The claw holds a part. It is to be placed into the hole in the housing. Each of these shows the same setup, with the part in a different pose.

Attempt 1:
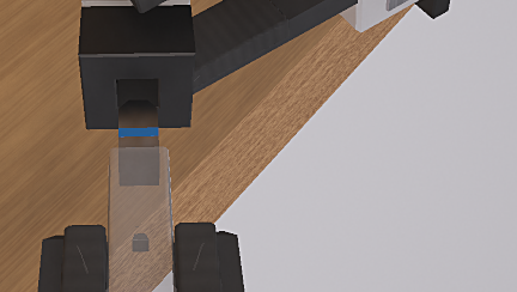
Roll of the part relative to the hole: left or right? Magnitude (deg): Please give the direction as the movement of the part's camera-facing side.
0.0°
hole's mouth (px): [137, 94]
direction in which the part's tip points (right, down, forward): [-0.03, -0.73, 0.69]

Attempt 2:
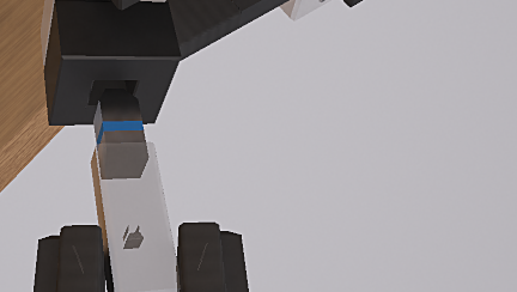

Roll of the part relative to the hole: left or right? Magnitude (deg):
0.0°
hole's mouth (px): [112, 94]
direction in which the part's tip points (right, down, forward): [-0.17, -0.80, 0.58]

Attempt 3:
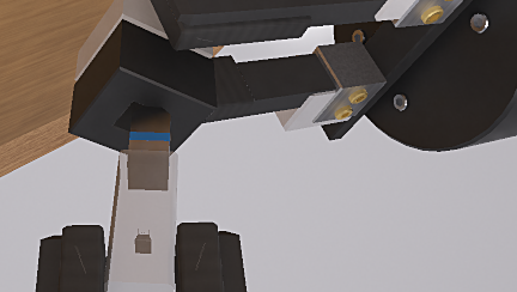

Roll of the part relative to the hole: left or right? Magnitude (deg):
31.2° left
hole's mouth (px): [141, 122]
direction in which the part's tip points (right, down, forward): [0.05, -0.68, 0.73]

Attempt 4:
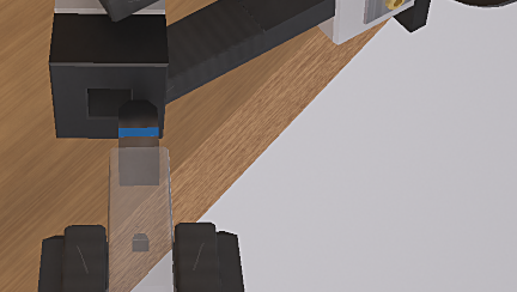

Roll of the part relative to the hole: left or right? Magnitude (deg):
2.0° left
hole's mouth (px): [109, 104]
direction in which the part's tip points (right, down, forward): [-0.03, -0.73, 0.69]

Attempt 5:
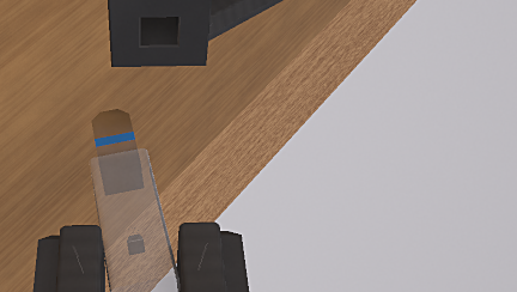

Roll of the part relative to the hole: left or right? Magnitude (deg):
4.1° left
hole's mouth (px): [159, 32]
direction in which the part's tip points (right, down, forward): [-0.19, -0.66, 0.73]

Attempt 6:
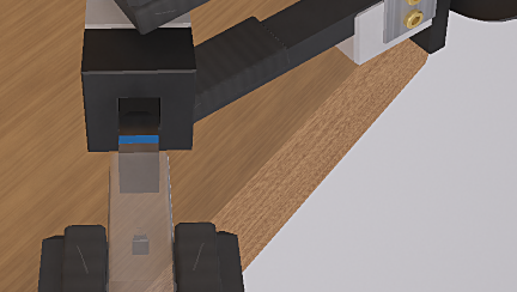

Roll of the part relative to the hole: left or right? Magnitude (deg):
0.0°
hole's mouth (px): [139, 114]
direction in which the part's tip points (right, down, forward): [-0.03, -0.65, 0.76]

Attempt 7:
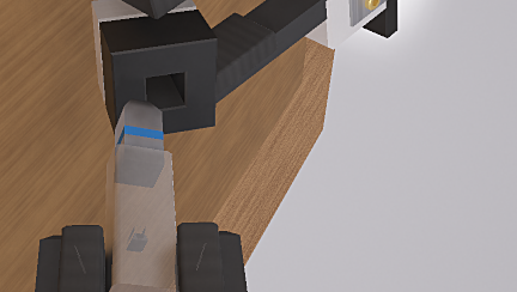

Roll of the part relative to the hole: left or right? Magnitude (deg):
16.2° right
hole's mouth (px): [166, 92]
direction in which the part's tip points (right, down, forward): [-0.03, -0.73, 0.69]
